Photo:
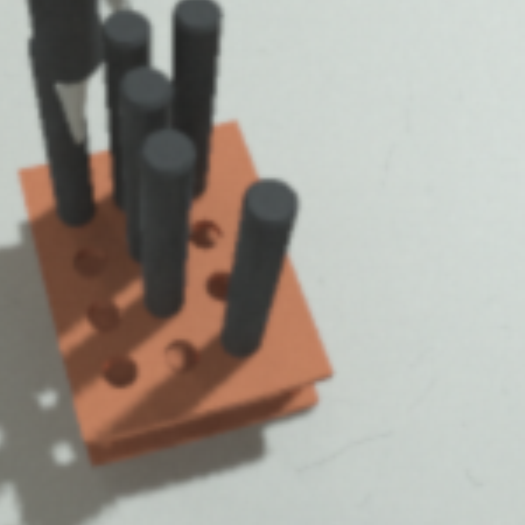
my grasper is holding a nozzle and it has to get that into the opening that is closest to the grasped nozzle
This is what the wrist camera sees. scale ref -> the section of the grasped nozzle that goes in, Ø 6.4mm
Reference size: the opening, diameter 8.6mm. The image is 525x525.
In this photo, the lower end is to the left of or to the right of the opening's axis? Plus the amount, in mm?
0.8 mm left
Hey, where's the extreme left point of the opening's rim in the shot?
(87, 318)
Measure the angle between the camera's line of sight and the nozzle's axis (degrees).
32
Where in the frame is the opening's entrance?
(104, 315)
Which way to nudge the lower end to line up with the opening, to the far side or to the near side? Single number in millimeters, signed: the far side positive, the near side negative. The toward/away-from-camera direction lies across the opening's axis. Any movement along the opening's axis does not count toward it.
-0.3
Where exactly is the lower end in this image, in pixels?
(79, 139)
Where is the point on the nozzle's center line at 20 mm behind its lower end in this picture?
(71, 71)
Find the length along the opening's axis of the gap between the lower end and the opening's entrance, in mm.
81.6
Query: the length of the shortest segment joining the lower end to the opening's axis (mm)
0.8
